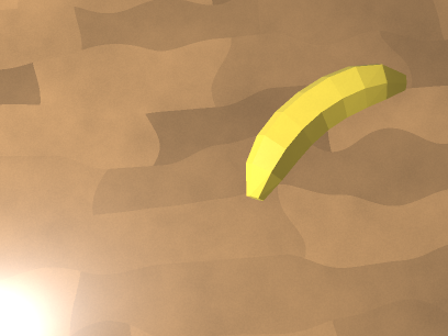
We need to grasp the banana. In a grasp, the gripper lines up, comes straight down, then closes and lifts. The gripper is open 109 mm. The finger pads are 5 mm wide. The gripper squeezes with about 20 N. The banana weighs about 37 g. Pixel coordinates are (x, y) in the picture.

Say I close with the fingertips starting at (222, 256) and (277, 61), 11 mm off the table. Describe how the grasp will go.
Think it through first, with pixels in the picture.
Way in: clear.
The fingers overlap it by 6 mm from their tips.
They only catch its edge, so the first finger pushes it aside.
Answer: A finger catches its edge, and pushes it aside.
